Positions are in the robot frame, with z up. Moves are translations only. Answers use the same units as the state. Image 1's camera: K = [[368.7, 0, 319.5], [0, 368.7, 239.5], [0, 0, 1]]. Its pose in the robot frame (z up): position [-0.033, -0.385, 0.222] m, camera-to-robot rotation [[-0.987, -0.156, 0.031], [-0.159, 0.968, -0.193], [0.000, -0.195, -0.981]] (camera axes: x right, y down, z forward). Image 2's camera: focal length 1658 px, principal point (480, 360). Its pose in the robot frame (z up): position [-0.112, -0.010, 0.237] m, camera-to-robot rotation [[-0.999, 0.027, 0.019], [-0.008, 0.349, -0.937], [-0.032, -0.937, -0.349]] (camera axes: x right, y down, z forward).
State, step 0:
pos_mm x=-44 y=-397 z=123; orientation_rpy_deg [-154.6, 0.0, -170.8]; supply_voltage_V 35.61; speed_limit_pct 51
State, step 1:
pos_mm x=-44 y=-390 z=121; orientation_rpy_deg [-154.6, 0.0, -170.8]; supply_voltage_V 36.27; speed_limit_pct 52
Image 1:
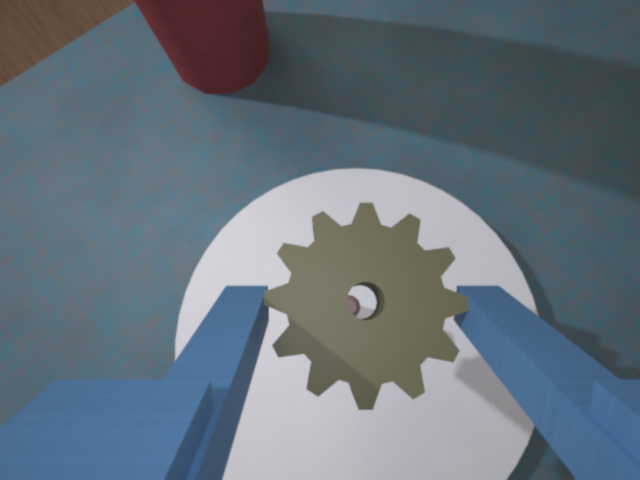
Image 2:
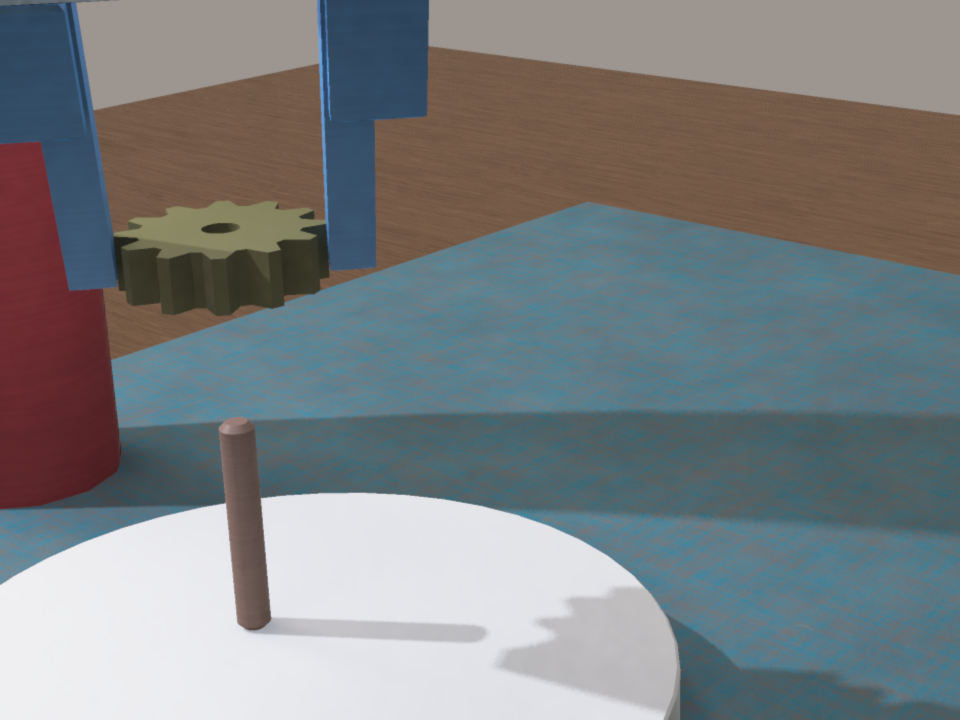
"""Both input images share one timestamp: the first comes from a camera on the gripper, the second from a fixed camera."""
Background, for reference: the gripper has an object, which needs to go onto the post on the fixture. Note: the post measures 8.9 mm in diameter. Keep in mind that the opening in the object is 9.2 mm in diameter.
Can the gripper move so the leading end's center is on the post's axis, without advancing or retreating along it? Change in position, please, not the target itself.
x=0 y=1 z=0

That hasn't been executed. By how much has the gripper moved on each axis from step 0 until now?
x=0 y=7 z=-2

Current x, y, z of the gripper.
x=-44 y=-390 z=121
